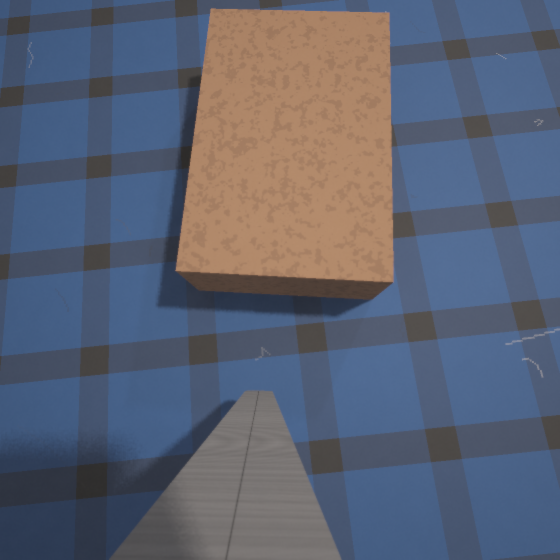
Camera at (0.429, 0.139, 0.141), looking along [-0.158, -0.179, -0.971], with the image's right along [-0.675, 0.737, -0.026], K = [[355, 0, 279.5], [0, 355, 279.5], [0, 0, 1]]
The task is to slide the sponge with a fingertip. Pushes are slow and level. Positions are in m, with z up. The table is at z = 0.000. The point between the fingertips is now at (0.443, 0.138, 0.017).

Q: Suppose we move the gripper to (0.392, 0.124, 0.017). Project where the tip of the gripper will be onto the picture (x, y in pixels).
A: (327, 262)

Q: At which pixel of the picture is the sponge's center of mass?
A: (291, 154)

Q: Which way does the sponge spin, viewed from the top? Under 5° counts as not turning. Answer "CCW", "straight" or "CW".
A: CCW

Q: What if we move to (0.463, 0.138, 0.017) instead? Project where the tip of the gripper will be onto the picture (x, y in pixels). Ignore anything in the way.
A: (217, 444)
